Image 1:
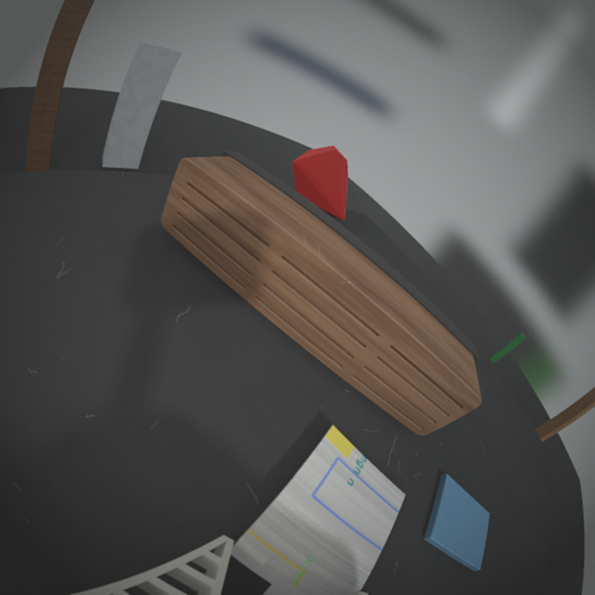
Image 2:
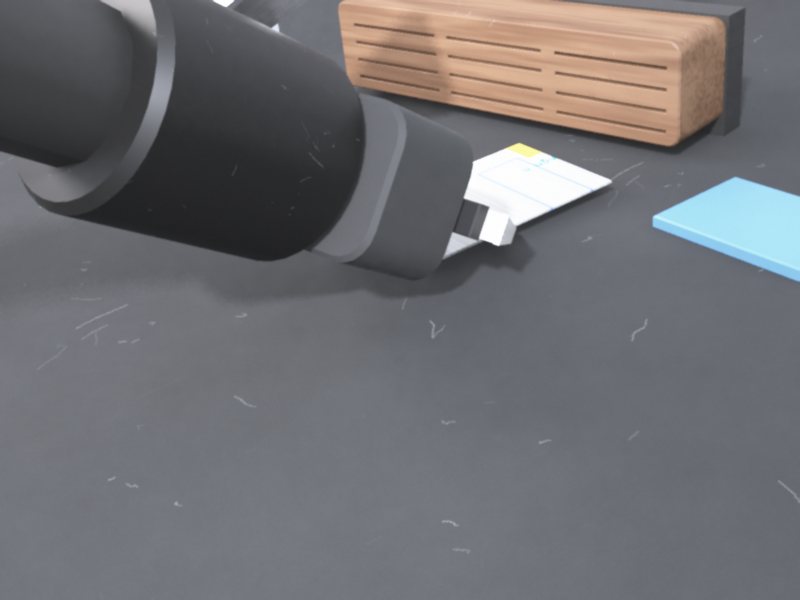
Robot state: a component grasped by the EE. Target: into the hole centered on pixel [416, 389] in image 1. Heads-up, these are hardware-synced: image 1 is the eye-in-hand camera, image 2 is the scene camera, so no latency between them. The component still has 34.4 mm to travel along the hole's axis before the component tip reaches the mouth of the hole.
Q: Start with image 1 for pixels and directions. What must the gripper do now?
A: Tilt the component's rear end 9 deg right and 7 deg away from the camera, pivoting on its tip. Roll it 2 deg counterclockwise, as seen from its rear end. Move the component 0.0150 m right and 0.0181 m towards the camera. Then slide it straight in.
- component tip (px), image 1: (371, 463)
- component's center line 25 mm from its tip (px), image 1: (348, 506)
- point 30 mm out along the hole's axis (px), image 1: (411, 438)
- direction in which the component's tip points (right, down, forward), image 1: [0.52, -0.31, 0.80]
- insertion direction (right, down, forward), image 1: [0.37, -0.43, 0.82]
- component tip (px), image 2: (563, 162)
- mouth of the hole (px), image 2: (608, 81)
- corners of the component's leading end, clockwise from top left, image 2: (521, 144), (609, 179), (609, 181), (521, 146)
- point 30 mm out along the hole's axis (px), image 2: (566, 103)
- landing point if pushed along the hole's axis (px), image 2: (610, 134)
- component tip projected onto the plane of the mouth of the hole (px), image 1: (384, 410)

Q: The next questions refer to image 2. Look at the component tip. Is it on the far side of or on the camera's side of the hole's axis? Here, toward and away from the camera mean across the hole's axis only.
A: far side

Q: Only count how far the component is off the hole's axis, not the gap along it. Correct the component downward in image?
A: No

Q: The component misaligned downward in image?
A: Yes
